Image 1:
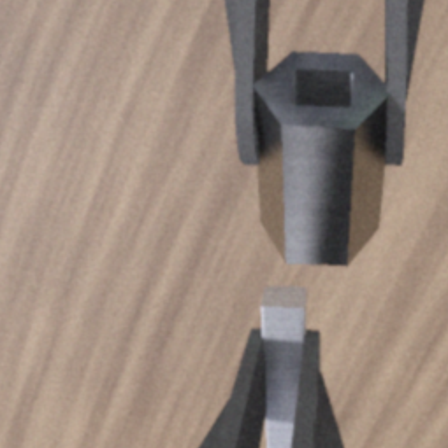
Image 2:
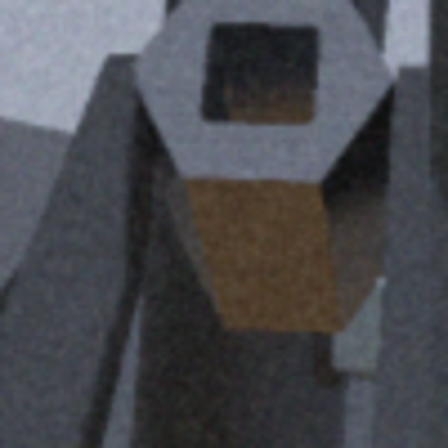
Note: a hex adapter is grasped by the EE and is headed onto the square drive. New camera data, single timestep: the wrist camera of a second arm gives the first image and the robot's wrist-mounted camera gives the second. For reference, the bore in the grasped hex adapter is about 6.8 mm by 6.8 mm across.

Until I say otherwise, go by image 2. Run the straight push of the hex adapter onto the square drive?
Not yet. Tilt the hex adapter's rear end 23° toward the bottom of the picture, pivoting on its leading end. Shift the hex adapter 5.2 mm to the right and 6.3 mm toward the bottom of the picture. Then push it straight on.
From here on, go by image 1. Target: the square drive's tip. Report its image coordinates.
(284, 296)
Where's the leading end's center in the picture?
(319, 227)
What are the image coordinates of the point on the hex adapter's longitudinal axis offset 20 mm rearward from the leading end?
(321, 113)
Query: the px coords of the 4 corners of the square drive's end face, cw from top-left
(264, 285), (306, 286), (304, 308), (260, 307)
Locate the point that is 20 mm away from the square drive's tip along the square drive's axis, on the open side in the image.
(282, 170)
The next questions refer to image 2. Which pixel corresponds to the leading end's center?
(291, 239)
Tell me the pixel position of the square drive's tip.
(376, 328)
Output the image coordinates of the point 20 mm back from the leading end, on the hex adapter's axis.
(266, 103)
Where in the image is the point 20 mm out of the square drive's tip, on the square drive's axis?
(364, 334)
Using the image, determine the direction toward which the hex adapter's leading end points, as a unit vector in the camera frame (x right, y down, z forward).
[0.01, 0.49, 0.87]
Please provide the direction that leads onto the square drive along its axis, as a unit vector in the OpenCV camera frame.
[0.01, 0.11, 0.99]
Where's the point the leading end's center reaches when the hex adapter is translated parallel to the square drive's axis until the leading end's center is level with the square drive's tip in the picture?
(306, 243)
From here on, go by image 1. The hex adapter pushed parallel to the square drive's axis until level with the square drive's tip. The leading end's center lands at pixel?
(319, 319)
